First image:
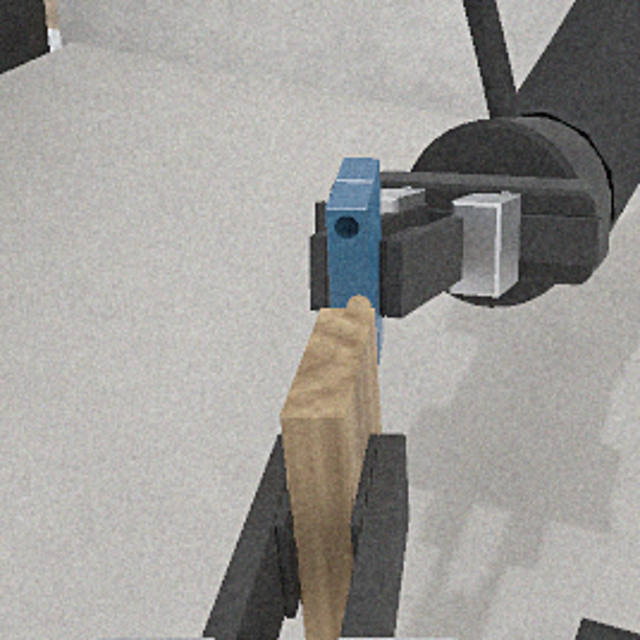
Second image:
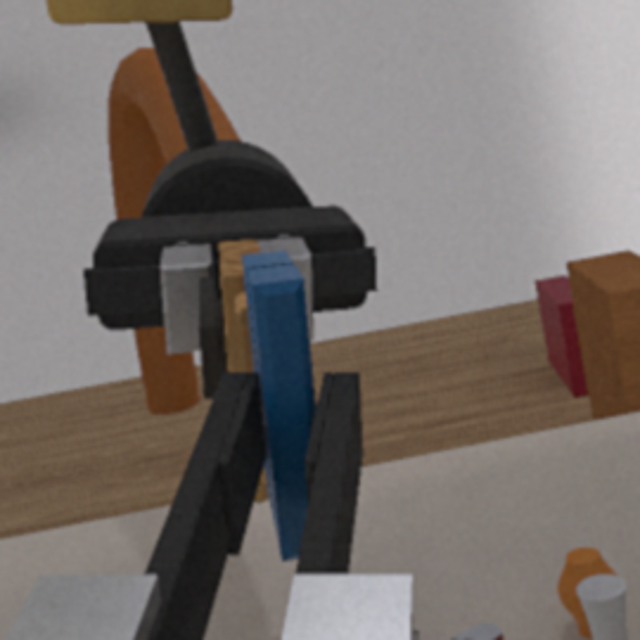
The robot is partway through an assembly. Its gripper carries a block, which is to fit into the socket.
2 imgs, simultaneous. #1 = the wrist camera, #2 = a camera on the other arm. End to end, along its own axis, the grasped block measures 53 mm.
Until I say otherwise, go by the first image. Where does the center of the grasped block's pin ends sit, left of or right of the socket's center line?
right
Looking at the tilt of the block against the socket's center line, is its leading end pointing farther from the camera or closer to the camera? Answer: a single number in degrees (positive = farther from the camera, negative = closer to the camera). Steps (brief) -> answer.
If it were straight, the block would be seen about 34° from end-on
It's seen about 31° from end-on
Its rear end leans 34 - 31 = 3° closer to the camera, so its leading end points farther from the camera
Answer: 3
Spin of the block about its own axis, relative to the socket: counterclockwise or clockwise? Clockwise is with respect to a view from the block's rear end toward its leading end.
counterclockwise
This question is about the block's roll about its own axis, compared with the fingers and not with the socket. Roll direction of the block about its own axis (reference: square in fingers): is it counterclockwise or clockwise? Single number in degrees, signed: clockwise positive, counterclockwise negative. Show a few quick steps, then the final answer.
Across its leading end, its midline runs from [354, 392] to [377, 392]
Square in the fingers, that would run from [354, 392] to [377, 392]
So it's rolled about 0°
Answer: 0
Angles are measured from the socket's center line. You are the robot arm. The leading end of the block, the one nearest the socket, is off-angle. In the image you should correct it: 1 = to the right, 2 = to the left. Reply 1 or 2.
2
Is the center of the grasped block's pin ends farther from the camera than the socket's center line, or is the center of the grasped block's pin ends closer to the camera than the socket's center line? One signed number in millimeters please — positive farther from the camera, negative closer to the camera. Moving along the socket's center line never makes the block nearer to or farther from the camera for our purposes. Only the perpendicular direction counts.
10.6
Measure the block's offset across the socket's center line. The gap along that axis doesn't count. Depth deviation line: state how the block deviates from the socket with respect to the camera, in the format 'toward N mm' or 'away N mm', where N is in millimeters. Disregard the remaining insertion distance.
away 10.6 mm
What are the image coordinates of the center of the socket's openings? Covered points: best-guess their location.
[350, 313]
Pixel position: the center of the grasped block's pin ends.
[365, 392]
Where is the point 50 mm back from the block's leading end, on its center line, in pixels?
[329, 545]
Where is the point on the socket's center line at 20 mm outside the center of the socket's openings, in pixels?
[339, 360]
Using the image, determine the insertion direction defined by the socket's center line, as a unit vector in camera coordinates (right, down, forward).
[-0.01, -0.46, 0.89]
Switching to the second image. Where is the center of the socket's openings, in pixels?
[275, 371]
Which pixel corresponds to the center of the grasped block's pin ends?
[254, 407]
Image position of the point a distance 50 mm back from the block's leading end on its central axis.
[244, 339]
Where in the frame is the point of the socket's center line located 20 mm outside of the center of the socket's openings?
[267, 347]
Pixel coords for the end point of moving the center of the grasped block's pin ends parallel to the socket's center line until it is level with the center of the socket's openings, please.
[259, 429]
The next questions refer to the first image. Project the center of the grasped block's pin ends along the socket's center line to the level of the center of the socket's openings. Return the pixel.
[371, 358]
